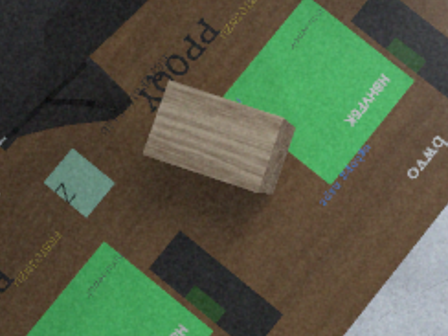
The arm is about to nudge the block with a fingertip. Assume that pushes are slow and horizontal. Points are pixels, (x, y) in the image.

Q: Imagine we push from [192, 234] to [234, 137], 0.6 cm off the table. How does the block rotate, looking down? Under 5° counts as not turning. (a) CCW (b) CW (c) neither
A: c
